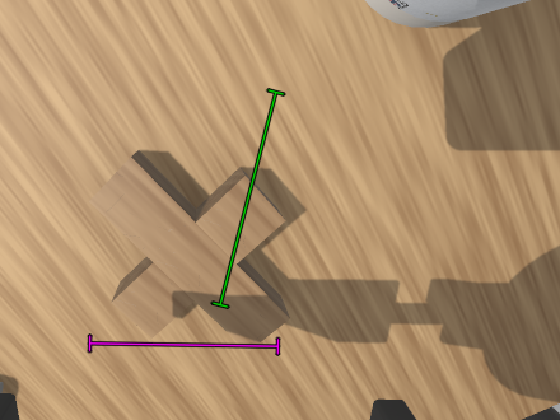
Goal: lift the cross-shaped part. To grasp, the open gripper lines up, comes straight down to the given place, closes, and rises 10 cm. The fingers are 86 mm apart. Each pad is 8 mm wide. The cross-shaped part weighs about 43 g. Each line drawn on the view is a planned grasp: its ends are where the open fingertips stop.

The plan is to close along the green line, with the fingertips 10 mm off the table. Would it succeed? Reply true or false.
false
